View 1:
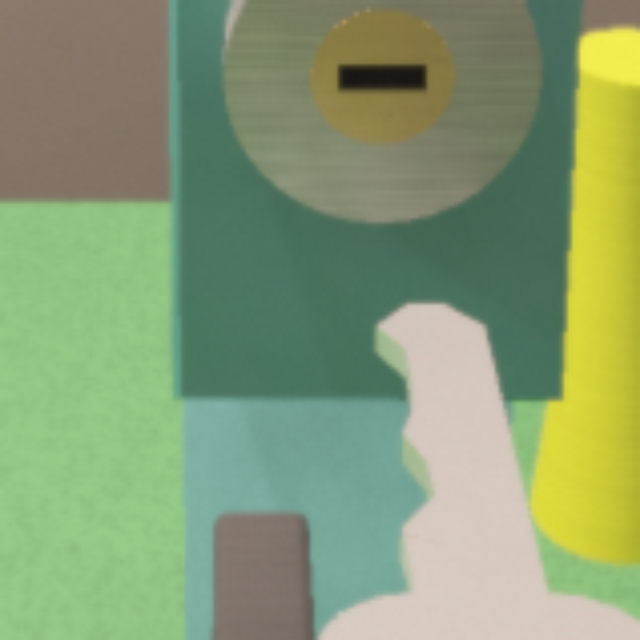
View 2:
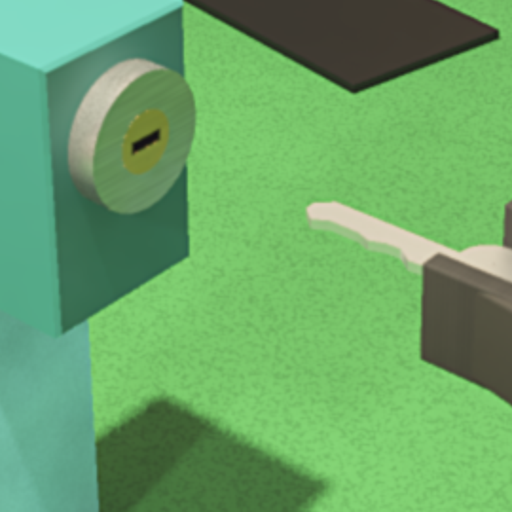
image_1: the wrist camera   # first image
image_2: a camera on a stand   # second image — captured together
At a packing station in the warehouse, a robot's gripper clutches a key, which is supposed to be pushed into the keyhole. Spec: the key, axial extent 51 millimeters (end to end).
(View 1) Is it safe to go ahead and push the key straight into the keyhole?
Yes. It's lined up and straight, so guide it straight in.

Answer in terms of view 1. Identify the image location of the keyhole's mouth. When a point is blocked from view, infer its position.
(382, 77)

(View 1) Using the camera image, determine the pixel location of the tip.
(424, 316)

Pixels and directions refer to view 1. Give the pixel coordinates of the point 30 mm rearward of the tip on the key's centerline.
(476, 601)

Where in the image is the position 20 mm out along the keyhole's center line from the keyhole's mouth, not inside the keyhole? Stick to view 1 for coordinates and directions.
(398, 175)

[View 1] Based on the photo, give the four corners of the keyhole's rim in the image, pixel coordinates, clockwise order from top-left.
(338, 64), (426, 64), (426, 90), (338, 90)

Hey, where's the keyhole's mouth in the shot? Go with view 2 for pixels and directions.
(145, 141)

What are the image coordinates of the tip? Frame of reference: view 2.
(310, 210)

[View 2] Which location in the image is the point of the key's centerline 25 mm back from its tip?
(420, 256)

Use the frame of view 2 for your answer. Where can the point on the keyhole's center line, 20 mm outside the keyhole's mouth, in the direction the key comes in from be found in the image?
(220, 173)

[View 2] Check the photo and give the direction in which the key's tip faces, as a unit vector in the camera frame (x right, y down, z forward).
[-0.73, -0.26, 0.64]

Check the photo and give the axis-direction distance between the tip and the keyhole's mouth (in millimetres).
42 mm

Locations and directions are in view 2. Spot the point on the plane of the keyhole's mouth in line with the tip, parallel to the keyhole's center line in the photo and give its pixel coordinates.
(146, 141)

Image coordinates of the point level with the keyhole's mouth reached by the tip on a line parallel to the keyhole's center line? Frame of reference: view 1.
(383, 76)

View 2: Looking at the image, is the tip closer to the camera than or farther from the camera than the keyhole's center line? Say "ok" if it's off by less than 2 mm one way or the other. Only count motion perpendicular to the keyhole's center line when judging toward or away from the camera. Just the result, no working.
ok
